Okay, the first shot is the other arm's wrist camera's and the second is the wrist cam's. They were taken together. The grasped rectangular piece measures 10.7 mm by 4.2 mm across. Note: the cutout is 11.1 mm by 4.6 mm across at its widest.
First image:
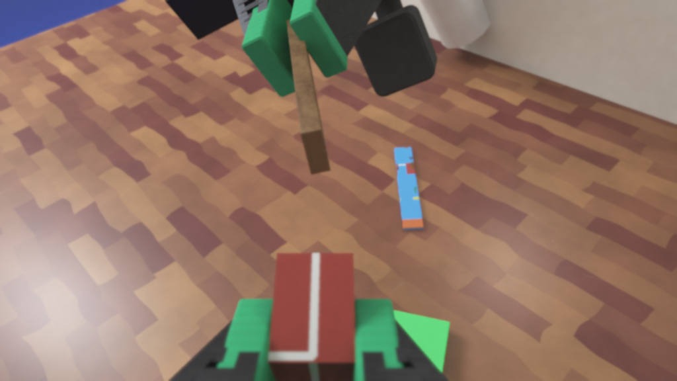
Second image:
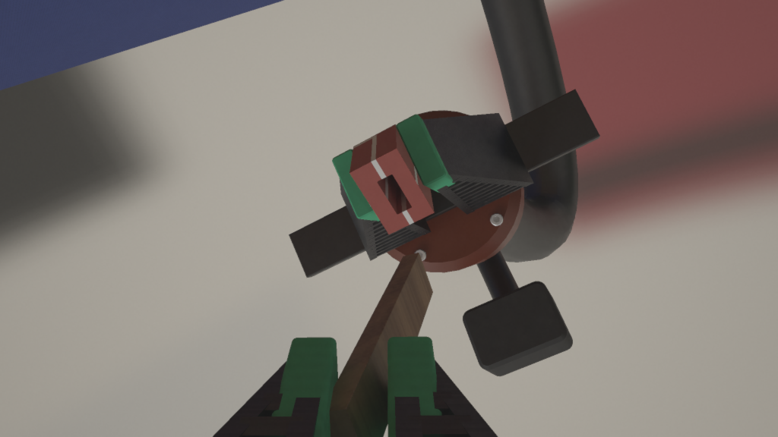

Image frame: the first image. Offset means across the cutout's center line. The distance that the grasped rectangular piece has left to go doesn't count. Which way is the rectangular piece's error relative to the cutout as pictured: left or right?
Left
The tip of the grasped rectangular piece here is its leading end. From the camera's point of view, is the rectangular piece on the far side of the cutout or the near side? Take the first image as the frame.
The near side
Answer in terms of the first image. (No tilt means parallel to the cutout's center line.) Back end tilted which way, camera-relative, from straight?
Away from the camera.
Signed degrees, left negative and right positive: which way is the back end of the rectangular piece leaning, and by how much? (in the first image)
-7°
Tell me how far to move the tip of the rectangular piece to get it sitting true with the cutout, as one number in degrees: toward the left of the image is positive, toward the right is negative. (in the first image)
7°
